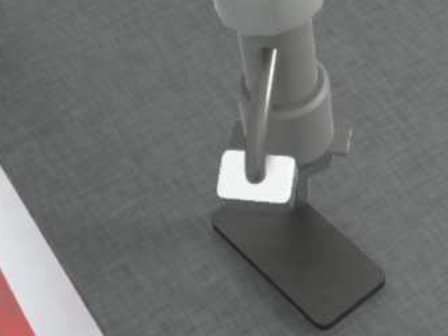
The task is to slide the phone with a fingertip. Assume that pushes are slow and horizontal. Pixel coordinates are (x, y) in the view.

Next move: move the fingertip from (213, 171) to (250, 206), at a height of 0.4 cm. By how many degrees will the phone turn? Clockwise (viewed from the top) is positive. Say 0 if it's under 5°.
0
